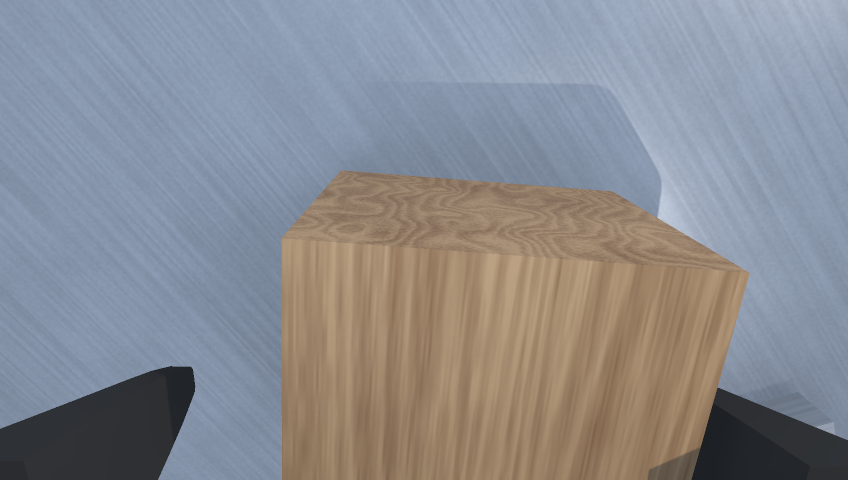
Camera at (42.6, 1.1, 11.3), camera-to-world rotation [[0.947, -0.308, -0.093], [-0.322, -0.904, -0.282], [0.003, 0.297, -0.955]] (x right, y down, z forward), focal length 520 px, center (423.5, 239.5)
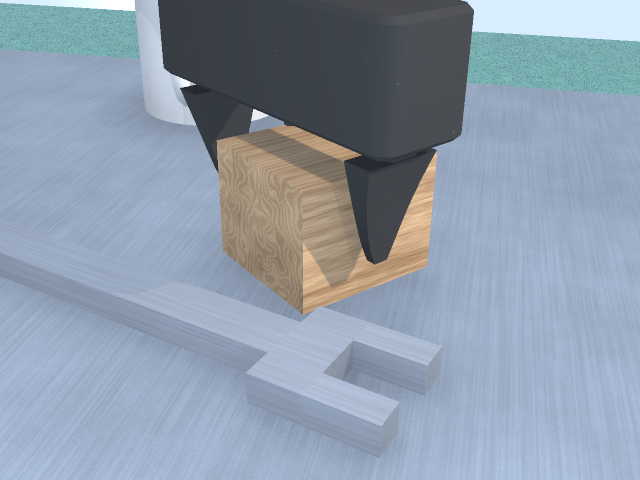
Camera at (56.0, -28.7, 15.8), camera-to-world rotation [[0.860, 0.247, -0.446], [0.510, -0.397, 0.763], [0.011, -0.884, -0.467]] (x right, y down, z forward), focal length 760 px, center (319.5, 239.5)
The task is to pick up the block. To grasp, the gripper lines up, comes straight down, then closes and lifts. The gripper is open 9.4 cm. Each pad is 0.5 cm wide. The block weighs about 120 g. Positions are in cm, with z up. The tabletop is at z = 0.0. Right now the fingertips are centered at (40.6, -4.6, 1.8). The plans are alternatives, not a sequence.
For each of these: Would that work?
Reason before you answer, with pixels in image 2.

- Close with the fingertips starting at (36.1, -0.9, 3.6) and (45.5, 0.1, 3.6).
Open fingertips: (256, 131) and (450, 164)
Their height above the table: 3.6 cm
Way in: clear.
The fingers overlap it by 1.5 cm from their tips.
They meet a corner or a slope.
That's too steep for friction to hold.
Answer: No

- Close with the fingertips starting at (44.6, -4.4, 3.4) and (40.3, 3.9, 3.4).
Open fingertips: (384, 202) and (380, 122)
Their height above the table: 3.4 cm
Way in: a finger hits the block at (381, 162).
Answer: No

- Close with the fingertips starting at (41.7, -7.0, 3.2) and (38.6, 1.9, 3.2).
Open fingertips: (285, 212) and (331, 130)
Their height above the table: 3.2 cm
Way in: a finger hits the block at (288, 172).
Answer: No
